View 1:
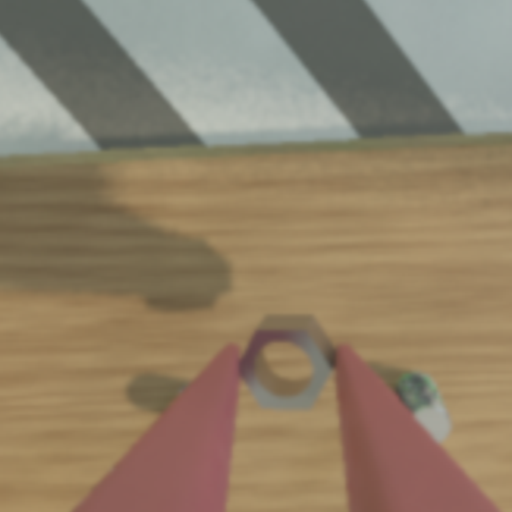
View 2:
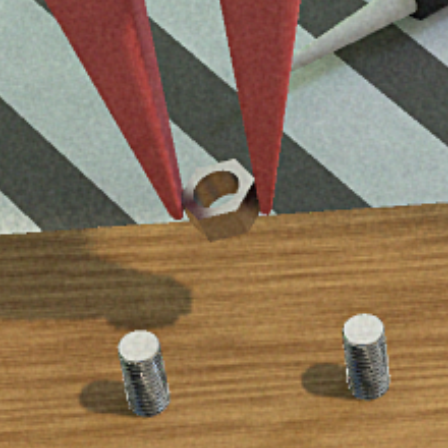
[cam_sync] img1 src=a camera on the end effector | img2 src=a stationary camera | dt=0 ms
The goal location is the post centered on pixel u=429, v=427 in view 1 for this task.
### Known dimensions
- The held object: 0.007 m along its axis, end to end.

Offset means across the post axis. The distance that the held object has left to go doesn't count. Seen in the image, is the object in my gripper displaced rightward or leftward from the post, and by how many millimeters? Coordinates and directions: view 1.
Leftward, 18.5 mm

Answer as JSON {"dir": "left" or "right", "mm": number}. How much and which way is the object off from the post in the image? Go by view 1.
{"dir": "left", "mm": 18.5}

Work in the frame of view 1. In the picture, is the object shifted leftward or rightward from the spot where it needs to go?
It's shifted leftward.

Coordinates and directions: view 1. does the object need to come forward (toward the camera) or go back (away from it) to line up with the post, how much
back, 24.3 mm

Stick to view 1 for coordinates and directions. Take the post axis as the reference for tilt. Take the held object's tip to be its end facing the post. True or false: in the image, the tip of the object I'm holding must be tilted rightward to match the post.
False

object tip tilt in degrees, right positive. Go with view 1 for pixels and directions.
13
